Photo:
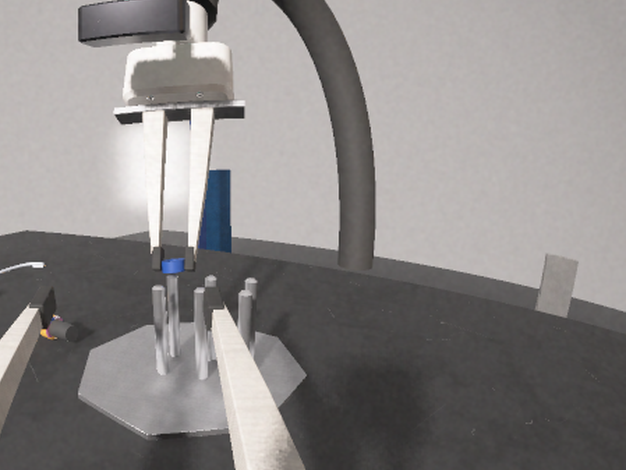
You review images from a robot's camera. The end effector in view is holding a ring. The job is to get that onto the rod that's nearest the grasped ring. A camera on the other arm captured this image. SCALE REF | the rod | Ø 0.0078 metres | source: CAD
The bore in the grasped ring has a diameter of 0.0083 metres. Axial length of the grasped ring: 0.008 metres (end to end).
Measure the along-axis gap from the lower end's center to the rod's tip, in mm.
2
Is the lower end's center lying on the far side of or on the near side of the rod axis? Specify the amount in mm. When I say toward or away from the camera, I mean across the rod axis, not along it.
Hard to tell from this view: somewhere between 7 mm to the near side and 9 mm to the far side. A closer look or another angle would help.
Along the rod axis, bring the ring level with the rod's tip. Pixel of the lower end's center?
(174, 274)
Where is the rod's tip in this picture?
(172, 274)
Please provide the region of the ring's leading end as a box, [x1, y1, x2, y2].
[162, 269, 185, 273]
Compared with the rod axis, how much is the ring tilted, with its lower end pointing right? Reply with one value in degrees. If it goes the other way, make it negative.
4
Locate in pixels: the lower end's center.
(174, 271)
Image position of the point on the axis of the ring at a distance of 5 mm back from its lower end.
(173, 263)
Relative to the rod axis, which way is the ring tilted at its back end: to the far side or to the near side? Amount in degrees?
6° to the far side
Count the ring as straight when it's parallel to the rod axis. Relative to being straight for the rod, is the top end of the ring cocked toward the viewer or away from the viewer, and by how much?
Away from the viewer, 6°
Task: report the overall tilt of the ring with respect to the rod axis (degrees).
7
